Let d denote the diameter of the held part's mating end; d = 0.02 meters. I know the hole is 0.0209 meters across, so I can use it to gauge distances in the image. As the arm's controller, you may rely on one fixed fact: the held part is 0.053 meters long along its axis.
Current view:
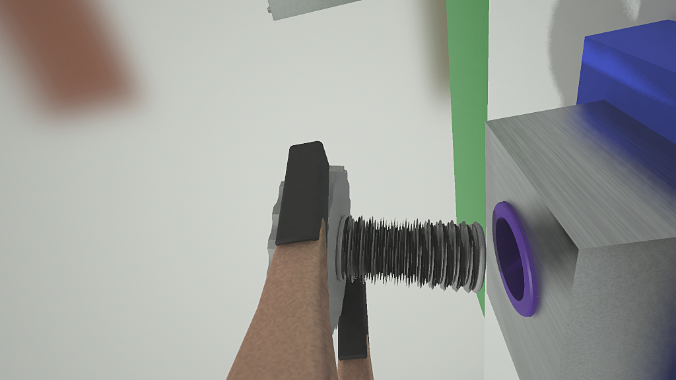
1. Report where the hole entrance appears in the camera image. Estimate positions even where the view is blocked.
[508, 257]

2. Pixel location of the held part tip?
[478, 257]

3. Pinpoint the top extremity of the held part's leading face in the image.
[478, 224]

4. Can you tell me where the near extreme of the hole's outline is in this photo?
[520, 256]

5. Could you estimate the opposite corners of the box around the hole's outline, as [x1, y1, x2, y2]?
[495, 216, 524, 301]

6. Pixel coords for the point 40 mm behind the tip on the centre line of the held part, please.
[336, 247]

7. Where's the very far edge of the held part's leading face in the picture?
[471, 258]

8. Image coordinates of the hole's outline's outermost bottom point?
[518, 300]

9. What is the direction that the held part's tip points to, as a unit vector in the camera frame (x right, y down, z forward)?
[0.99, 0.05, -0.15]

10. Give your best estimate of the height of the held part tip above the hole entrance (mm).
5.5 mm

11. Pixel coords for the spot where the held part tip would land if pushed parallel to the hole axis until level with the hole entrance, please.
[499, 254]

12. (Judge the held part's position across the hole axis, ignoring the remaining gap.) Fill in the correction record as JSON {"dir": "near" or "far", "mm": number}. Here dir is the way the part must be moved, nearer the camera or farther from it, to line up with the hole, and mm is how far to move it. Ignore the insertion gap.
{"dir": "near", "mm": 9.3}

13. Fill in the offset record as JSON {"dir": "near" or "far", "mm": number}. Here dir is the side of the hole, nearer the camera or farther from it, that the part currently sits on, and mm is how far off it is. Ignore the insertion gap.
{"dir": "far", "mm": 9.3}

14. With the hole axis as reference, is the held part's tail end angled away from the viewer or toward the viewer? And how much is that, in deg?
Toward, 2°

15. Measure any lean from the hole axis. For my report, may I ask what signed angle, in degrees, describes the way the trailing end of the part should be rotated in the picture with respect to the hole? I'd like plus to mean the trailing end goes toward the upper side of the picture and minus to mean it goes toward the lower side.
-11°

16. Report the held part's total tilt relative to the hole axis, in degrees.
12°
